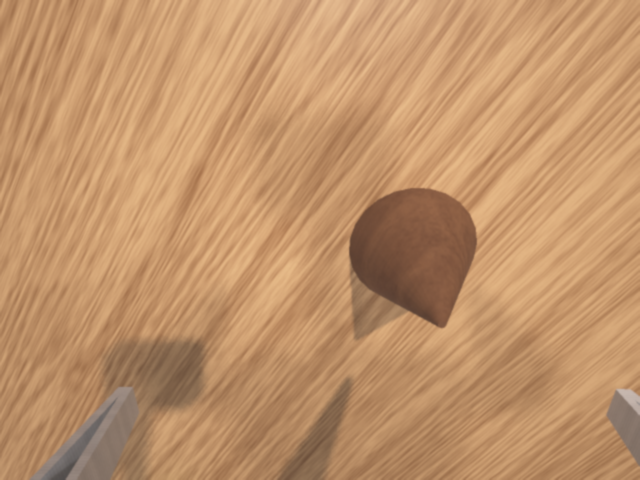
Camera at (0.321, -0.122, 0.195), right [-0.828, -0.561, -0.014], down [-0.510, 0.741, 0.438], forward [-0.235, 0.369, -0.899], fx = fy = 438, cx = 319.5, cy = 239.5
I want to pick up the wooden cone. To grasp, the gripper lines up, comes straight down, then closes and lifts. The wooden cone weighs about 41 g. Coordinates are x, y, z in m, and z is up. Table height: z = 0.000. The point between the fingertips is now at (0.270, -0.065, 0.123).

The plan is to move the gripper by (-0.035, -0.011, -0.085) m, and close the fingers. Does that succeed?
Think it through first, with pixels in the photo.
Open fingertips: (306, 259) and (568, 259)
Their height above the table: 0.038 m
Way in: clear.
The fingers overlap it by 0.007 m from their tips.
They meet a corner or a slope.
That's too steep for friction to hold.
Answer: No

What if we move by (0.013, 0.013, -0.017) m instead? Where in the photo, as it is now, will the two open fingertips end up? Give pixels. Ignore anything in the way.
(96, 360) and (498, 361)

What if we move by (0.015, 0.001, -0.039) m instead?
(140, 281) and (497, 281)

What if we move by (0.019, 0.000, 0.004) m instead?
(43, 374) and (558, 376)

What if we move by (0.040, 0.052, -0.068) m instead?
(55, 302) and (329, 303)

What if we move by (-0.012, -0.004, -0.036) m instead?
(226, 317) and (578, 317)

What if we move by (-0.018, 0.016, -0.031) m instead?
(208, 378) and (550, 380)
